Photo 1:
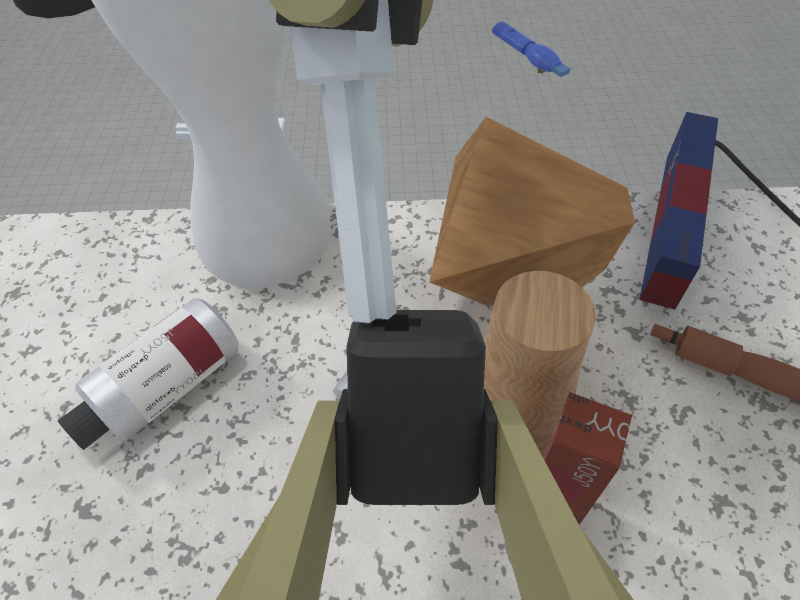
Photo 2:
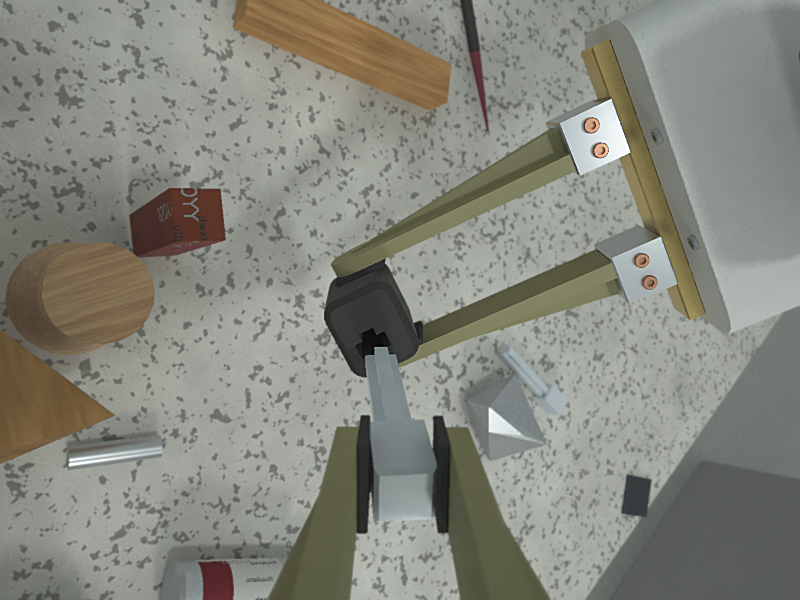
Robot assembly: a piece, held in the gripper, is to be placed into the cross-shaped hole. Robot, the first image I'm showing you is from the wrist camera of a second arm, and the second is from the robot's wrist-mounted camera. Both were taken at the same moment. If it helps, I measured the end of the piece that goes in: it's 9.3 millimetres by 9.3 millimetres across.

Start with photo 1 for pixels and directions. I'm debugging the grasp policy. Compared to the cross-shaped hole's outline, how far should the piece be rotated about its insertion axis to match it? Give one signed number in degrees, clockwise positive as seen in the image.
-26°
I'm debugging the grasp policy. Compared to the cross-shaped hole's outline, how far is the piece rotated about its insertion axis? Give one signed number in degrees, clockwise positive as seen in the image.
26°
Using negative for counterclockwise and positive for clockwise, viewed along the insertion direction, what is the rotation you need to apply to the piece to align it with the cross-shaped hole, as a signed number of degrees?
-26°
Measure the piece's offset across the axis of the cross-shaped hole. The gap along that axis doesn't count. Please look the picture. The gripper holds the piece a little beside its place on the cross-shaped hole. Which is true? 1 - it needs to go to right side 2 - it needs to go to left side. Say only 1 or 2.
1
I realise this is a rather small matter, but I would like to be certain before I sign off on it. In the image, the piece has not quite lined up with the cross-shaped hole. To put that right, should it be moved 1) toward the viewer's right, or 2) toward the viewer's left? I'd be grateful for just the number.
1
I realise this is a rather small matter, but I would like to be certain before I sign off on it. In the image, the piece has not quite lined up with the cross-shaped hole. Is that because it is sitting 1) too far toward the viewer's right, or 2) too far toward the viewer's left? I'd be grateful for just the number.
2
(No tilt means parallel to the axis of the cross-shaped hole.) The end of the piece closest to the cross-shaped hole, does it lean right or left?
It leans right.
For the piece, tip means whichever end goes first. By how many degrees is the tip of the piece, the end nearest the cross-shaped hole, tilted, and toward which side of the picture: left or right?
5° to the right
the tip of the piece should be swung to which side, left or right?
left
